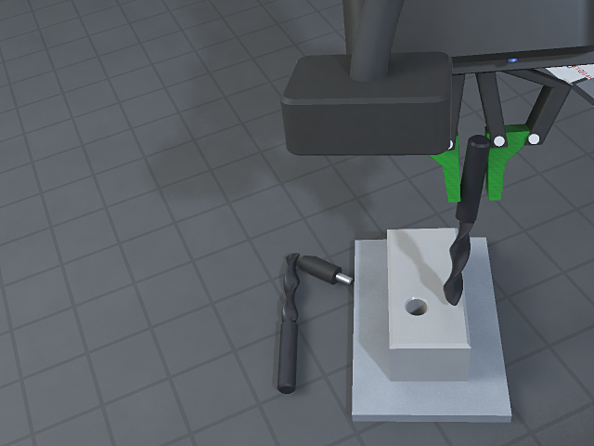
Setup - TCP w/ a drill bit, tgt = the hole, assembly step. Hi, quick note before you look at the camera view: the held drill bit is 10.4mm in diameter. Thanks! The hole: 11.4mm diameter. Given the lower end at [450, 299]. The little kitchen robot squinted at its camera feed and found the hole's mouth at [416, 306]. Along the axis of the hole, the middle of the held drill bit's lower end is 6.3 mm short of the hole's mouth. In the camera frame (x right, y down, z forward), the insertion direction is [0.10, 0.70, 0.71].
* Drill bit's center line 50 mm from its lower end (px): [464, 226]
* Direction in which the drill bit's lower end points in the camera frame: [0.00, 0.78, 0.63]
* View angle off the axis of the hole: 38°
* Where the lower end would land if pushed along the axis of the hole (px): [450, 306]

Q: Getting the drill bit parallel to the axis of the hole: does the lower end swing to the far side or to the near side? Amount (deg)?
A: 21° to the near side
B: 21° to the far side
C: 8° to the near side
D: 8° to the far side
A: D

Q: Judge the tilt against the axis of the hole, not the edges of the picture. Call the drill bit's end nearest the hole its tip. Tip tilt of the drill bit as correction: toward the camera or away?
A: As correction, the tip should be tilted 8° away from the camera.
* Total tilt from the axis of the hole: 9°
